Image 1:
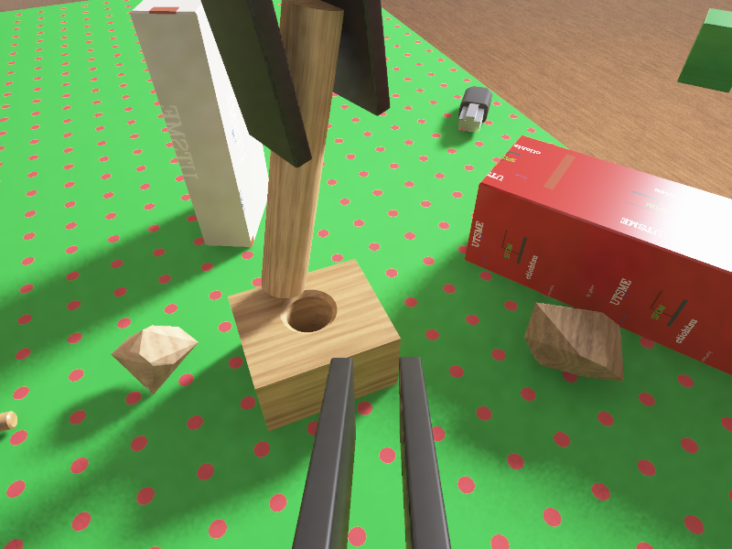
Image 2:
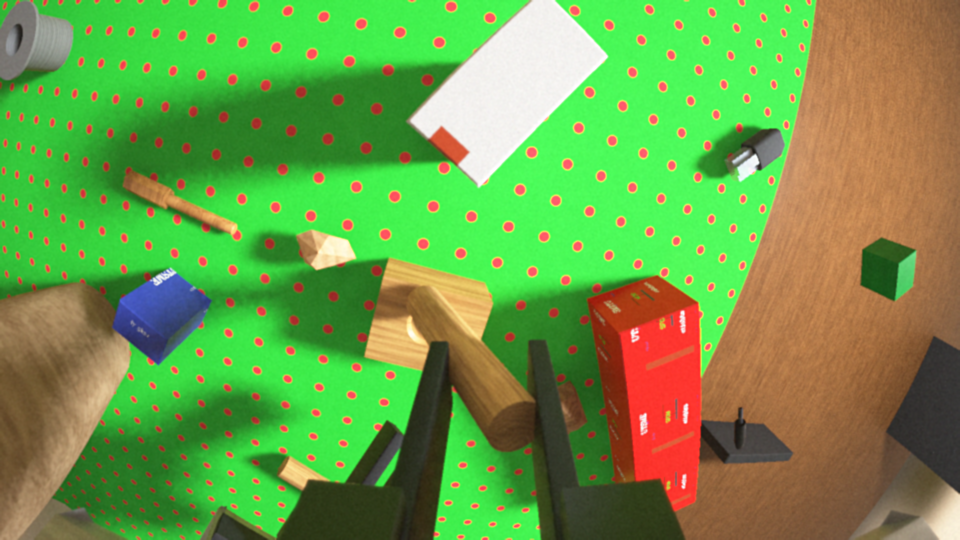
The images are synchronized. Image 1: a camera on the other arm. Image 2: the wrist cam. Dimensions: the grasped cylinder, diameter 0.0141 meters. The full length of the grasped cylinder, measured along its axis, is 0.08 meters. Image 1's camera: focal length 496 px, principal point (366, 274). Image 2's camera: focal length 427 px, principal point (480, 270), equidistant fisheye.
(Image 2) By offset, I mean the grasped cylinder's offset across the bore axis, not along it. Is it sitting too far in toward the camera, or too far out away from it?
Too far in toward the camera
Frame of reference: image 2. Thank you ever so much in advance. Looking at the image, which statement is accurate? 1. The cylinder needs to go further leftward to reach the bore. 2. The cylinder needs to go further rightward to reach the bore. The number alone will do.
2
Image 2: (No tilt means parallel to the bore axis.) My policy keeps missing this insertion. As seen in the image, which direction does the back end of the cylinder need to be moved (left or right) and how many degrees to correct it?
Left, 15 degrees
